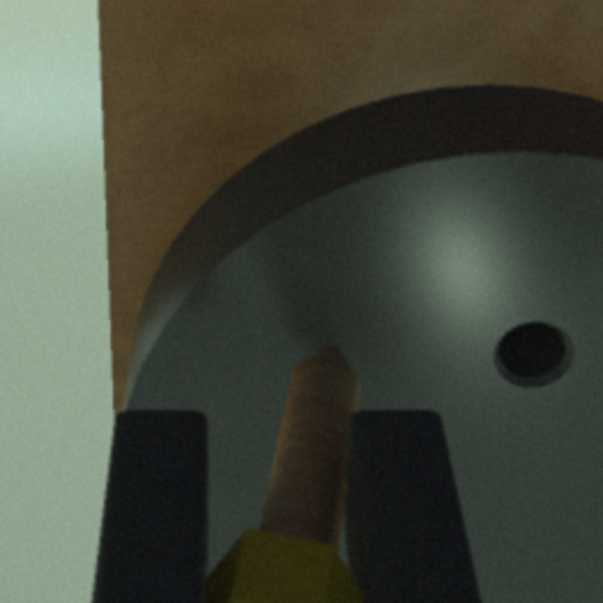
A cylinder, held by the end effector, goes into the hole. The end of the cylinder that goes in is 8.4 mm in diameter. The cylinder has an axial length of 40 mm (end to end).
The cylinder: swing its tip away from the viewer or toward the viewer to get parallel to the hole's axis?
Toward
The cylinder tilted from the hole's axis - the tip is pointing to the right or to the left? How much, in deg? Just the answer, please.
Right, 12°
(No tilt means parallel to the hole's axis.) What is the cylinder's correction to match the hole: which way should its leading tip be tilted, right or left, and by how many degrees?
Left, 12 degrees
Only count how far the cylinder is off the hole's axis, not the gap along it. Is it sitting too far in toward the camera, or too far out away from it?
Too far in toward the camera
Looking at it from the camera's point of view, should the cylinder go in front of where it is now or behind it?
behind
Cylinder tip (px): (331, 354)
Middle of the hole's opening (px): (533, 355)
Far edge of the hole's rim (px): (539, 381)
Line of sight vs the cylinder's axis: 42°
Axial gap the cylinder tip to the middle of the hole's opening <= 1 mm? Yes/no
Yes
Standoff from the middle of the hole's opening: 0.7 mm
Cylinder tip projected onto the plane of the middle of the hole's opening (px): (330, 349)
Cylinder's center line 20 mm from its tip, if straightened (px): (347, 492)
